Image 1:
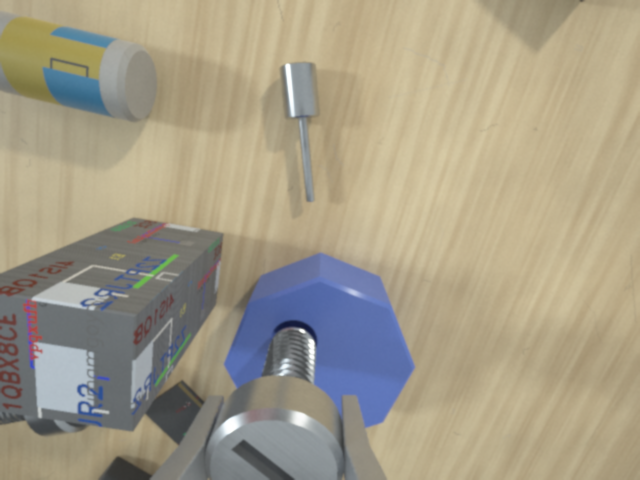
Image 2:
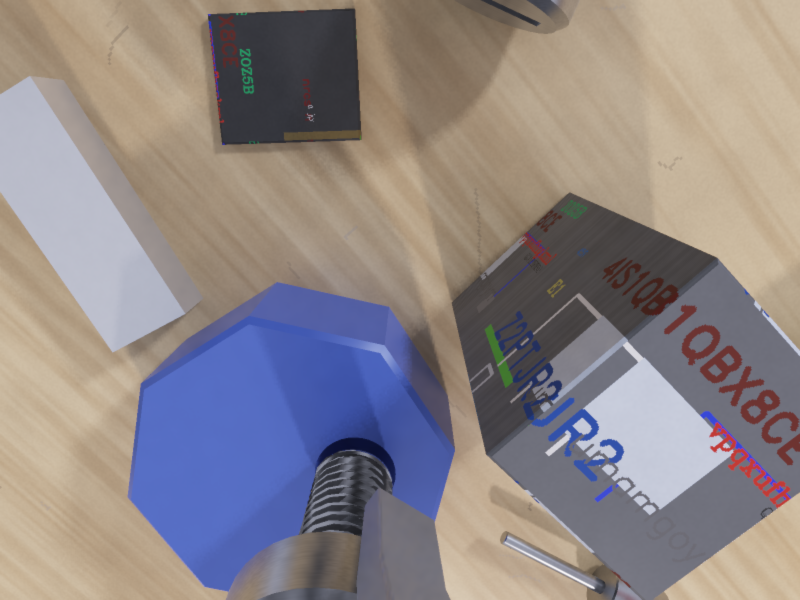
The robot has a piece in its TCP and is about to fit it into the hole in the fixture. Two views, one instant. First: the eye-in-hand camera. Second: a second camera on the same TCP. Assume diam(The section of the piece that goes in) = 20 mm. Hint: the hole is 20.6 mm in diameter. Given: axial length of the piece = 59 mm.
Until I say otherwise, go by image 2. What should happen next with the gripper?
It's lined up and straight, so slide it straight in.

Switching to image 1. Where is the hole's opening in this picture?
(294, 341)

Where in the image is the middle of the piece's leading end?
(292, 346)

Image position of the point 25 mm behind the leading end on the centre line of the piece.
(286, 386)

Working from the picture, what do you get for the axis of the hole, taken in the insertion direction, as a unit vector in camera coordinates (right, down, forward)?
[0.02, -0.28, 0.96]

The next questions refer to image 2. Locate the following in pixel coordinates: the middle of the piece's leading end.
(353, 483)

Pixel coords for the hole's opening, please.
(355, 473)

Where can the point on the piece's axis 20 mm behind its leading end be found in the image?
(345, 535)

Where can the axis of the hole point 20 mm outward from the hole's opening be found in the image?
(347, 523)

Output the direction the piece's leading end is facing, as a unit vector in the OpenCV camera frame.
[0.02, -0.28, 0.96]

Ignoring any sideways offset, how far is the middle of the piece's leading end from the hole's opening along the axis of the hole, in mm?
4 mm

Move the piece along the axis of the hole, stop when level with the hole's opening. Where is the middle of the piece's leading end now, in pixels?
(355, 473)

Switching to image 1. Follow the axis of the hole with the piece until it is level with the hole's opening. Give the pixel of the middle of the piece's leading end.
(293, 341)

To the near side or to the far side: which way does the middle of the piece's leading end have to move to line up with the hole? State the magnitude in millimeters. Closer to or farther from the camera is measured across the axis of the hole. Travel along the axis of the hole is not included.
0 mm
